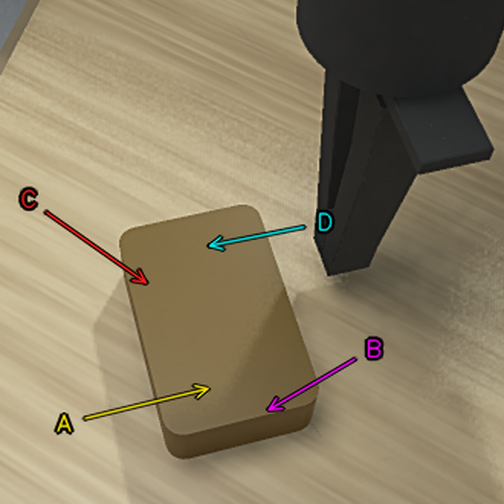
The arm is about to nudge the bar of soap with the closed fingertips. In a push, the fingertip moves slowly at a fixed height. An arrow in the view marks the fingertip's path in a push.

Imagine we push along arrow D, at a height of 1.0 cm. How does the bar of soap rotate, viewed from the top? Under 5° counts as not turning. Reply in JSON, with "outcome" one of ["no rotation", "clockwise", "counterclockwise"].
{"outcome": "counterclockwise"}
